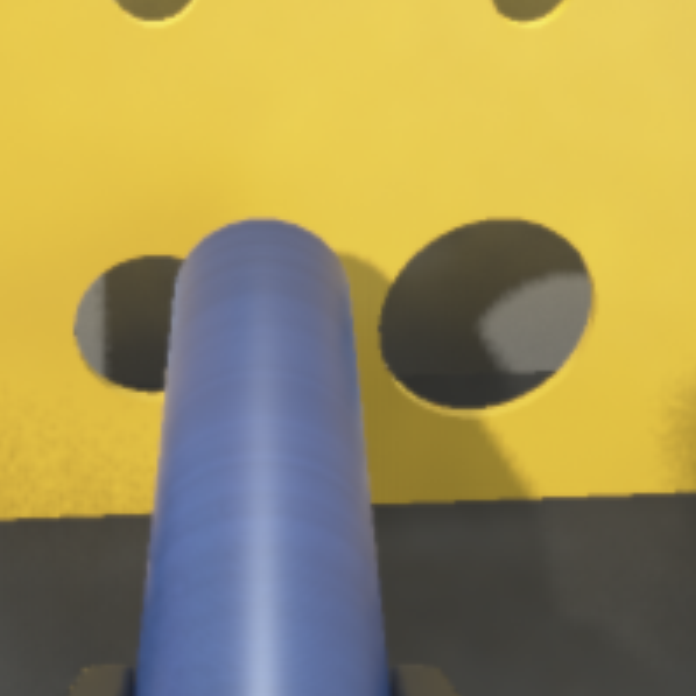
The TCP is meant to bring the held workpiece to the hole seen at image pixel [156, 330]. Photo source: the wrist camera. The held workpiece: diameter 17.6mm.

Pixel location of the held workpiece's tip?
(262, 298)
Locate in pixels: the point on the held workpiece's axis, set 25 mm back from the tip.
(262, 440)
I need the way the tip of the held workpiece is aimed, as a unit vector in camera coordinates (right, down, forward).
[0.00, -0.60, 0.80]
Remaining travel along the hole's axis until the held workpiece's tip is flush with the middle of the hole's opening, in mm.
14 mm
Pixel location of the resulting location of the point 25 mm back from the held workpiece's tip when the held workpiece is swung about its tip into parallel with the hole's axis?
(297, 426)
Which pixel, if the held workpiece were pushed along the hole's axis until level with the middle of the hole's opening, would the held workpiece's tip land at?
(246, 241)
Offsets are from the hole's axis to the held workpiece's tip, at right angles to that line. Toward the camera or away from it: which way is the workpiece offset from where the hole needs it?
Toward
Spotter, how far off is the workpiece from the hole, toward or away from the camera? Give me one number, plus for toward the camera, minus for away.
+8 mm
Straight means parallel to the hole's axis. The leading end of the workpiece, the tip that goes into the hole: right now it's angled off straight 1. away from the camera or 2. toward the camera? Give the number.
2
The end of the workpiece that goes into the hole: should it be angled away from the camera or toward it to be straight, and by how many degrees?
Away from the camera, 1.8°
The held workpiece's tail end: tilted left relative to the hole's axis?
yes
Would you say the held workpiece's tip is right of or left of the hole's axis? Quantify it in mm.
12 mm right
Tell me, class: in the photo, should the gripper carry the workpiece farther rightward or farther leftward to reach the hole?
It should carry it farther leftward.
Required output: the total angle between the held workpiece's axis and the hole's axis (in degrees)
7.6
